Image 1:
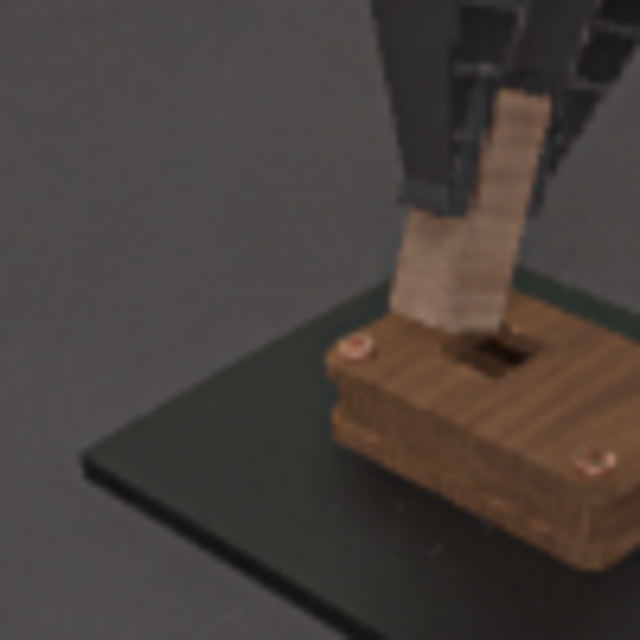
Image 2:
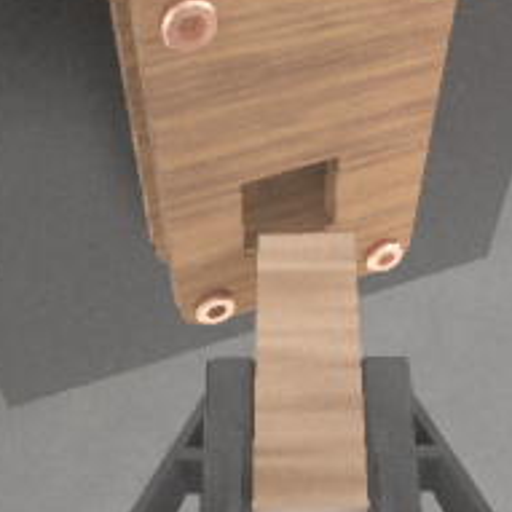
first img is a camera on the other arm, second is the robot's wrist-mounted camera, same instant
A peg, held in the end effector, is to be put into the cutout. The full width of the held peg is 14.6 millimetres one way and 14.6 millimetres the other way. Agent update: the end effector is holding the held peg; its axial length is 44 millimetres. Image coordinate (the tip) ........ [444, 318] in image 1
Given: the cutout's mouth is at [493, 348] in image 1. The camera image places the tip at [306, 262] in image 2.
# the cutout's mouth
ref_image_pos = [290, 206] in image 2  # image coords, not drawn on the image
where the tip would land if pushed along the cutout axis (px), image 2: [298, 247]
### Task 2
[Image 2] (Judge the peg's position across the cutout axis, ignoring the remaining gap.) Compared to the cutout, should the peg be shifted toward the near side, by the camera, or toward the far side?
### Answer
Toward the near side, 10.5 mm.
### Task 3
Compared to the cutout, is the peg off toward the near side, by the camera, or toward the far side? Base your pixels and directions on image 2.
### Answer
Toward the far side, 10.5 mm.
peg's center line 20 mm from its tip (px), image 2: [307, 372]
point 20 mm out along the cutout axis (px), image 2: [343, 306]
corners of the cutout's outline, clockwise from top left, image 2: [242, 184], [339, 157], [333, 225], [245, 251]
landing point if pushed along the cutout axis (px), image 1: [444, 333]
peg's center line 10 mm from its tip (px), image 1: [455, 267]
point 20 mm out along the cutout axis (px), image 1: [492, 253]
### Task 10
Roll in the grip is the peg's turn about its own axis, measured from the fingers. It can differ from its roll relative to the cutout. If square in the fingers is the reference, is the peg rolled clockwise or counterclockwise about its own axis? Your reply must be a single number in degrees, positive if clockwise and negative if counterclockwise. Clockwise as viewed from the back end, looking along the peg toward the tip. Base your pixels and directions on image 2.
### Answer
0
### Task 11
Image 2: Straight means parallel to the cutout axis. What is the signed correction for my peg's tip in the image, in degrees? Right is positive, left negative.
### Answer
-21°
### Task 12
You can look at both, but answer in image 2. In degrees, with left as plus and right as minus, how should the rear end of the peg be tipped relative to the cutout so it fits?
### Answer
-21°
